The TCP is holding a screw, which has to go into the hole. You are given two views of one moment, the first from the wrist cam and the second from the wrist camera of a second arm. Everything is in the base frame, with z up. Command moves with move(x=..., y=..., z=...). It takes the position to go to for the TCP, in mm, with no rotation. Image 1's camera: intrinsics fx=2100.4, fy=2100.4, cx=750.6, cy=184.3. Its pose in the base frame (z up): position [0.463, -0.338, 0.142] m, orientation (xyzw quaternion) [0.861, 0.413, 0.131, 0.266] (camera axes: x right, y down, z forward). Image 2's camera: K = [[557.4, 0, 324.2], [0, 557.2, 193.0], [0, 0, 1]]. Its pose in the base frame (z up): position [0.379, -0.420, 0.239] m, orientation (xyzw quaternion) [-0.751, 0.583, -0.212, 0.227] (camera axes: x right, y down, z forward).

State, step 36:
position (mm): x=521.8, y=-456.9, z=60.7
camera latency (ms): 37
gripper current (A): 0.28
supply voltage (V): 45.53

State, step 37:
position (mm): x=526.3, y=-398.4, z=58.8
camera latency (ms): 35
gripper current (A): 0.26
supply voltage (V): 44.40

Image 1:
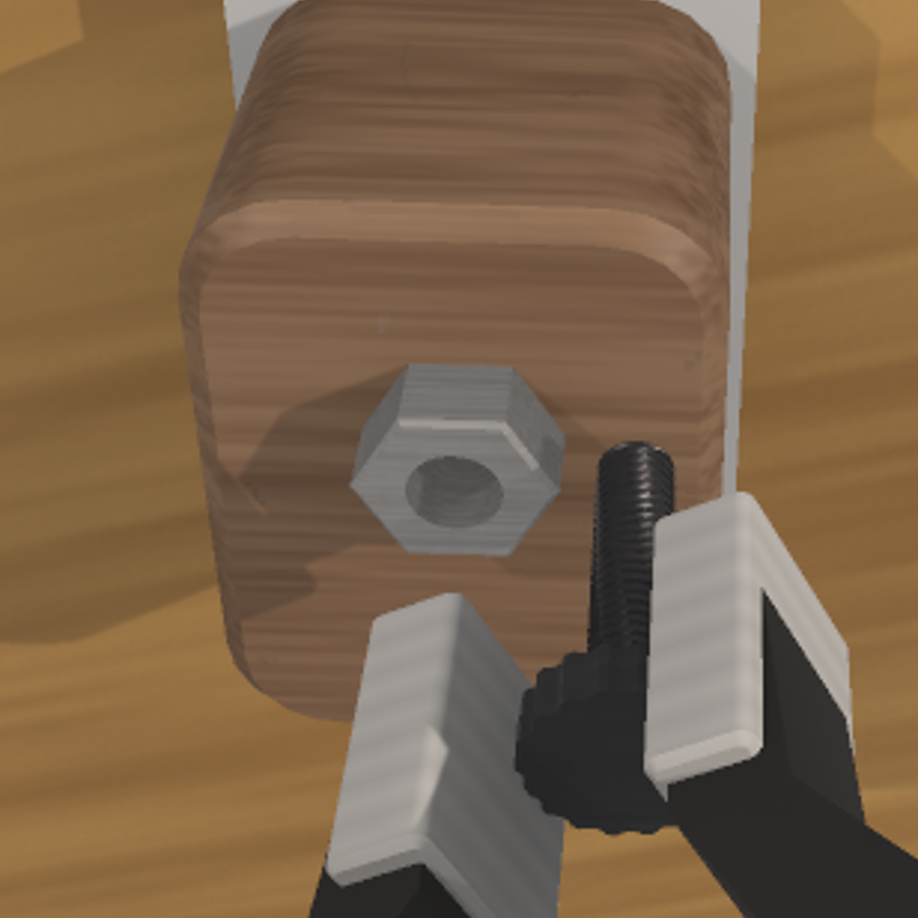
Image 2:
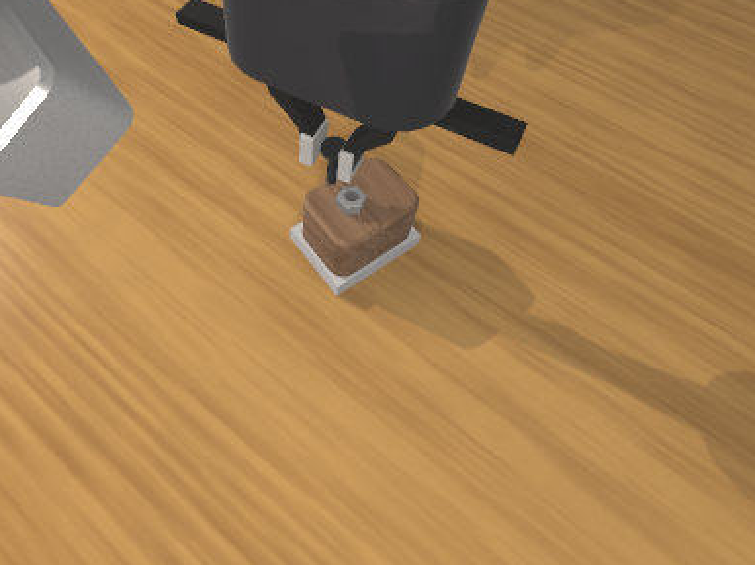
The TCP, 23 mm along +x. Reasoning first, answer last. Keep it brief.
Now at x=526.3, y=-398.4, z=58.8
Move by x=23.0, y=0.0, z=0.0
x: 526.3 + 23.0 = 549.3
y: -398.4 + 0.0 = -398.4
z: 58.8 + 0.0 = 58.8
Answer: move(x=549.3, y=-398.4, z=58.8)

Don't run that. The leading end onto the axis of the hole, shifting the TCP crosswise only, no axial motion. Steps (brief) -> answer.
Now at x=526.3, y=-398.4, z=58.8
Move by x=-5.5, y=-10.4, z=0.0
x: 526.3 - 5.5 = 520.8
y: -398.4 - 10.4 = -408.8
z: 58.8 + 0.0 = 58.8
Answer: move(x=520.8, y=-408.8, z=58.8)

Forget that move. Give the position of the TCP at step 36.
x=521.8, y=-456.9, z=60.7
